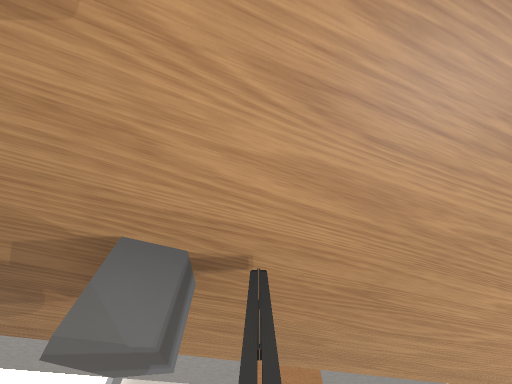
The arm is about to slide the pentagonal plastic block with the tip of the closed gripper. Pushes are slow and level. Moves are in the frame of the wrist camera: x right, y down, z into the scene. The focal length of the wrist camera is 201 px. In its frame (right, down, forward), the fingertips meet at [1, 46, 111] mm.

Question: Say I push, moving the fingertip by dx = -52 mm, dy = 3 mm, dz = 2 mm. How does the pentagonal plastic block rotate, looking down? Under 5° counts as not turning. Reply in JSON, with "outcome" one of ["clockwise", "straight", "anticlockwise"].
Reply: {"outcome": "straight"}

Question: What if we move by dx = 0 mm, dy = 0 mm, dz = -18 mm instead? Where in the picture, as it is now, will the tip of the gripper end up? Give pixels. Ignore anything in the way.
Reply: [259, 292]

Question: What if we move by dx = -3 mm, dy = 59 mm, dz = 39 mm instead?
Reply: [253, 333]

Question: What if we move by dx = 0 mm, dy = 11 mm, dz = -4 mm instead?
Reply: [258, 300]

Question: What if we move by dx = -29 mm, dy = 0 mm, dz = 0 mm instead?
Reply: [205, 275]
